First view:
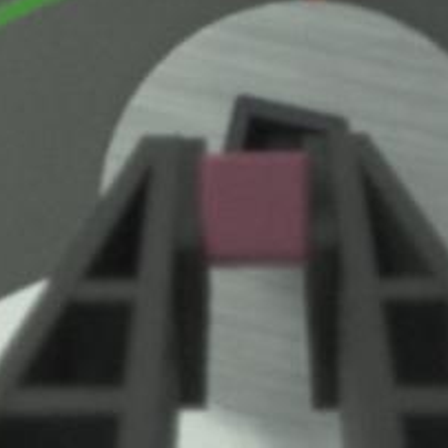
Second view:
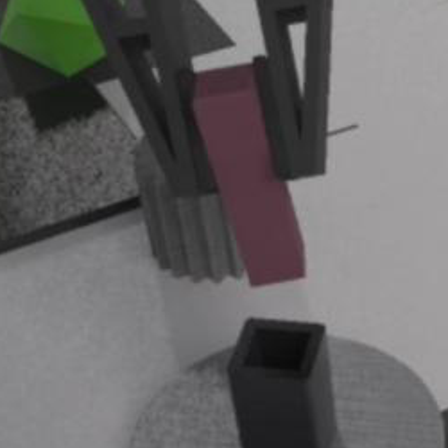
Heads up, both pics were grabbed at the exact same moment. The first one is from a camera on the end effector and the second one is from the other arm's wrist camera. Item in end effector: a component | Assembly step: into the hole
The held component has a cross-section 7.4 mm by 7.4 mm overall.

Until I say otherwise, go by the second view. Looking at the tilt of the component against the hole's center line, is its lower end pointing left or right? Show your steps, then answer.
Lower end at (278, 268)
20 mm back along its center line: (241, 143)
If it were straight, that would be at (261, 143)
The difference has a component of 20.2 px left
At about 8.17 px/mm, that's 20.2 / 8.17 = 2.5 mm
Its upper end leans asin(2.5 / 20) = 7° that way, so its lower end points right
Answer: Right
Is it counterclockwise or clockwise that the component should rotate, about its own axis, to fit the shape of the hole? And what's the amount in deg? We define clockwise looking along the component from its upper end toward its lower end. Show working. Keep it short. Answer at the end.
Across its lower end, its midline runs from (254, 272) to (302, 263)
Matched to the hole, that would run from (255, 268) to (302, 267)
So it's rolled about 15° counterclockwise
Answer: Clockwise, 15°
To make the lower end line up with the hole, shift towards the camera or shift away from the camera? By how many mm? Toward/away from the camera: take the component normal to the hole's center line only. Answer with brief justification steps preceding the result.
Lower end at (278, 268), hole at (277, 347)
Gap along the axis ≈ 8.4 mm
Pushed straight in, it lands at (285, 315)
Its miss has a component of 31.5 px away from the camera
Scale that way ≈ 4.85 px/mm
Offset = 31.5 / 4.85 = 6.5 mm
Answer: Towards, 6.5 mm
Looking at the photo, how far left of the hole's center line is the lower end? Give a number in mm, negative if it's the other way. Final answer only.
-1.7
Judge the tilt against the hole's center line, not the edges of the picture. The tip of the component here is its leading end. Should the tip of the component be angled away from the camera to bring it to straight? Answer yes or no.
yes
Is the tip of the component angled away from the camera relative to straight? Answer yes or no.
no
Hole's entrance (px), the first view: (279, 162)
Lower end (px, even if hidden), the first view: (256, 226)
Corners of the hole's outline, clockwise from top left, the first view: (249, 113), (328, 131), (309, 212), (230, 192)
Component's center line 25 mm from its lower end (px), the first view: (255, 210)
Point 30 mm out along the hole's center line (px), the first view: (234, 115)
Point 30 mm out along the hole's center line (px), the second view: (250, 164)
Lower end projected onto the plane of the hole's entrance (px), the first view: (267, 233)
